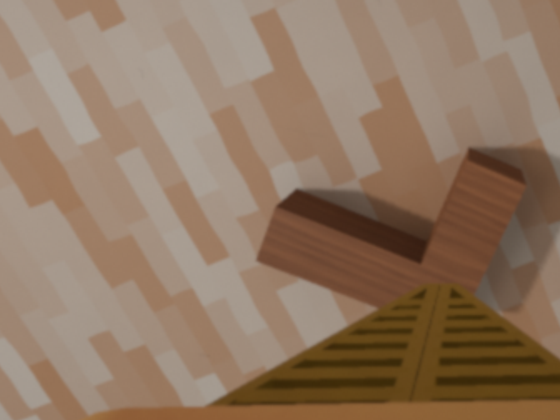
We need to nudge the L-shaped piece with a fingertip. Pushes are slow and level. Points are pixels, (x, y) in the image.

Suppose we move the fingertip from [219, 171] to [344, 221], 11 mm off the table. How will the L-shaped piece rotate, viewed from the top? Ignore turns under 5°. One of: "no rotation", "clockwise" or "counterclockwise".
no rotation
